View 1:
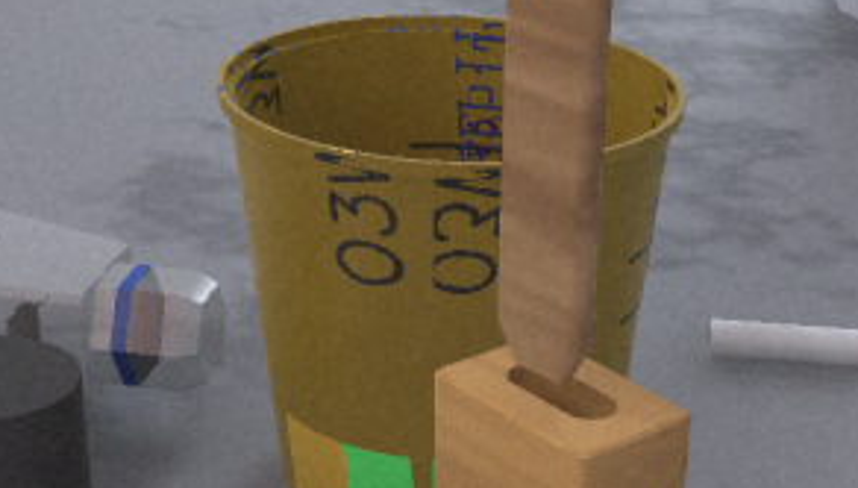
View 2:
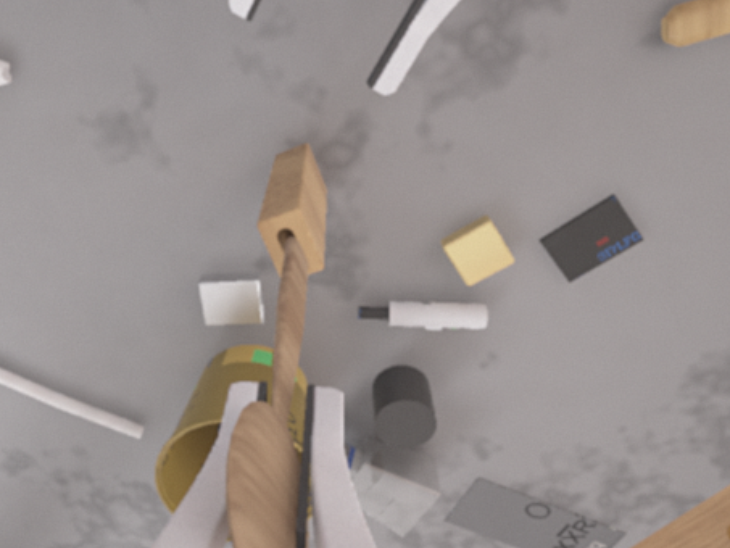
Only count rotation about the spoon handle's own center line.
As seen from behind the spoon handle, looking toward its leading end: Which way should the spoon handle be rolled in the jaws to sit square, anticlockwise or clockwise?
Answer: clockwise

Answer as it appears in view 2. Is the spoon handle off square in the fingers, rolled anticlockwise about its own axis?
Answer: yes

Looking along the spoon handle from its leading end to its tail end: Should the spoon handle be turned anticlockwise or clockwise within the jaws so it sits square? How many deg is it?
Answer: anticlockwise, 28°
